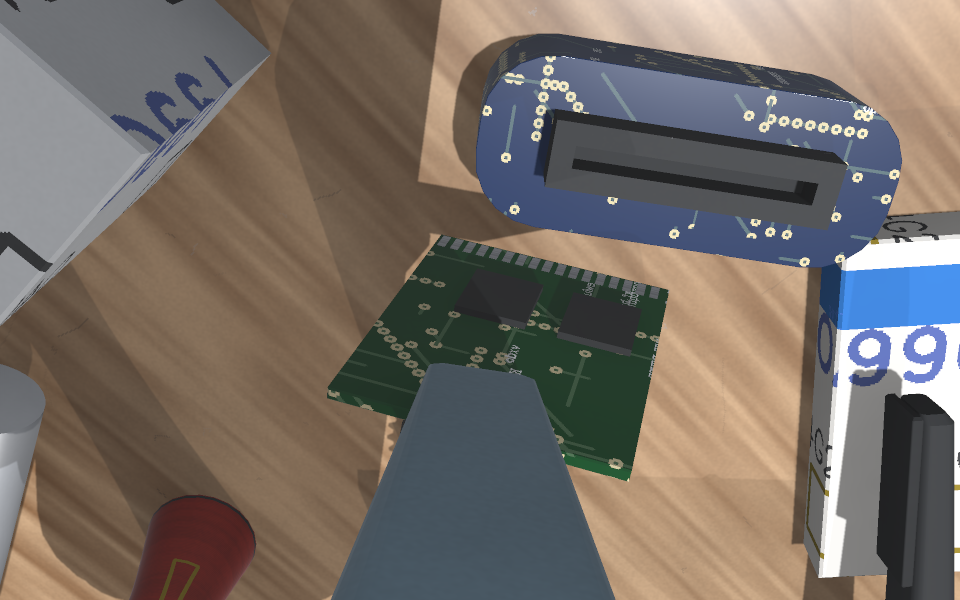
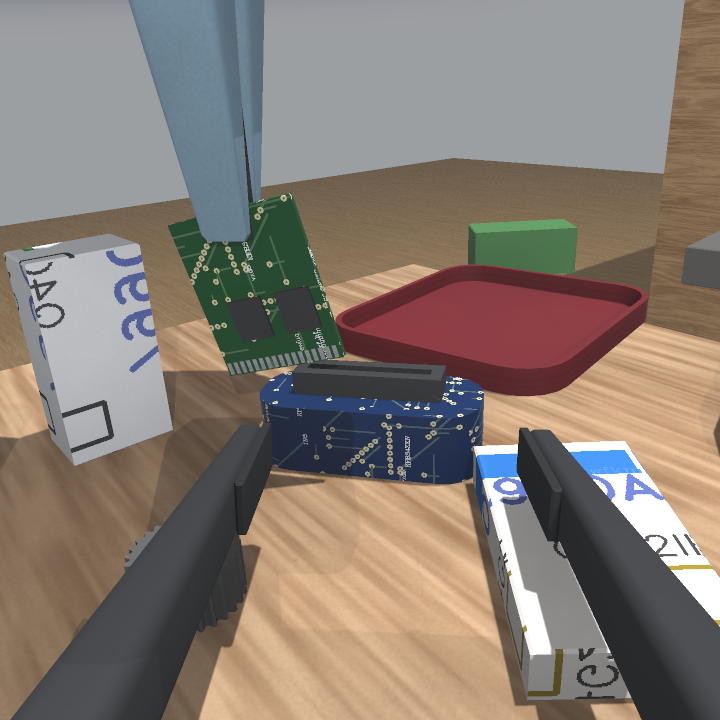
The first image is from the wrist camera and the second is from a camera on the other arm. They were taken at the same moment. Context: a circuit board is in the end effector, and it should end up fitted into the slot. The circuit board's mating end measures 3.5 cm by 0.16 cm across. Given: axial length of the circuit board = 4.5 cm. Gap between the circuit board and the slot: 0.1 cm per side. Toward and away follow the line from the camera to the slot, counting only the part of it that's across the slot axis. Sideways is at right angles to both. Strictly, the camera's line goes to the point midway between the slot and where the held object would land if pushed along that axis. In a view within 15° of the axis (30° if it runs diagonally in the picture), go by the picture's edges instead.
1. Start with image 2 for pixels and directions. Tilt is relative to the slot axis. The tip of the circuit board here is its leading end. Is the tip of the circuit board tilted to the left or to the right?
The tip is tilted to the right.

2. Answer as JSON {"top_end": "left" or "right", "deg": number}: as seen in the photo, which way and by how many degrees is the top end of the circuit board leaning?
{"top_end": "left", "deg": 14}

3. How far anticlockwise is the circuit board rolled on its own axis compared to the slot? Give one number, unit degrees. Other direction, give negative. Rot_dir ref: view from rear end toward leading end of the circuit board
0

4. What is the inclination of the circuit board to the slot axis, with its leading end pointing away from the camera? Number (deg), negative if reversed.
1

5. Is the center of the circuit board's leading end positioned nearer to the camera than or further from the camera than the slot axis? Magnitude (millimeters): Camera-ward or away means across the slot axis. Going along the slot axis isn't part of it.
8.3 mm nearer

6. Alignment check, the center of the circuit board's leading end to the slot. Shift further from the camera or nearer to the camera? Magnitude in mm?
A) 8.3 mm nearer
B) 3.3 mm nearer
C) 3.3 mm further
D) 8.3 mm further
D
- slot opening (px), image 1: (695, 176)
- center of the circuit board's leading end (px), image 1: (552, 265)
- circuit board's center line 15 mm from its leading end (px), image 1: (531, 311)
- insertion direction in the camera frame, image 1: [0.02, -0.41, 0.91]
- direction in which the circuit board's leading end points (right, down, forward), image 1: [0.26, -0.44, 0.86]
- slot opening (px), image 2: (368, 368)
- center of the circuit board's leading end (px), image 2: (286, 365)
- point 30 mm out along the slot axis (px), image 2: (363, 269)
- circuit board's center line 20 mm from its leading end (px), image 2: (262, 300)
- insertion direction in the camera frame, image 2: [0.05, 0.92, 0.38]
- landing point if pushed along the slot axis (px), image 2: (289, 386)
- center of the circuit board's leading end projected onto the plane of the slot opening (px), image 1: (550, 250)

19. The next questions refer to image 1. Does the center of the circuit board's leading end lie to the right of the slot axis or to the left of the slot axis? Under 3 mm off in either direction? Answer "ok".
left

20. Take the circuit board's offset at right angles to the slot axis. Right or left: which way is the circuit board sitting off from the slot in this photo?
left
